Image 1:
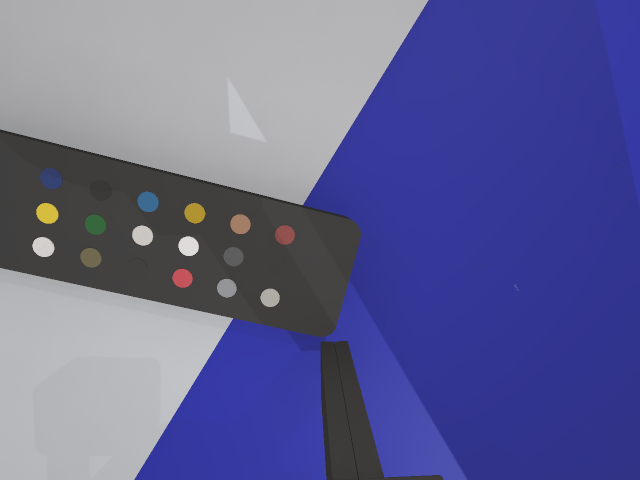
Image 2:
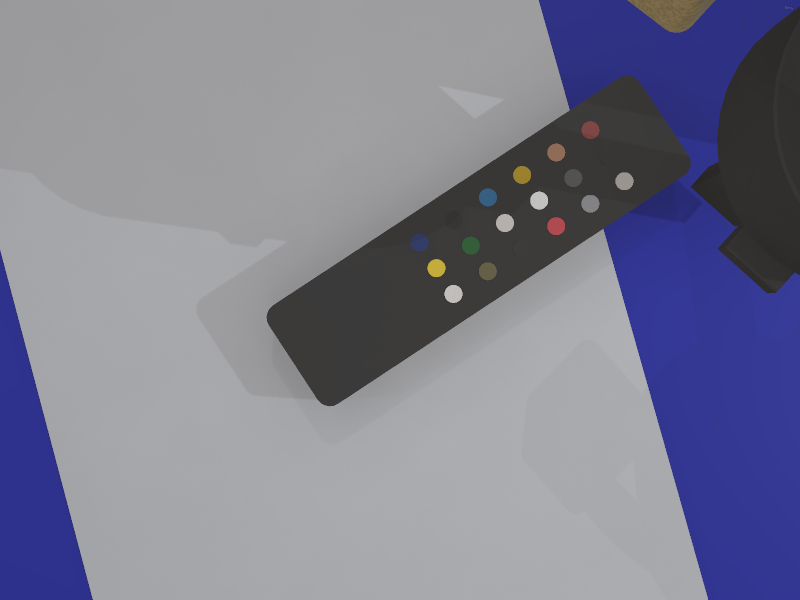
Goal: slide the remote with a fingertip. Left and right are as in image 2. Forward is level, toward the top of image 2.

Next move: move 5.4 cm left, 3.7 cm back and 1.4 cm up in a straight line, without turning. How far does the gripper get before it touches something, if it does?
All the way
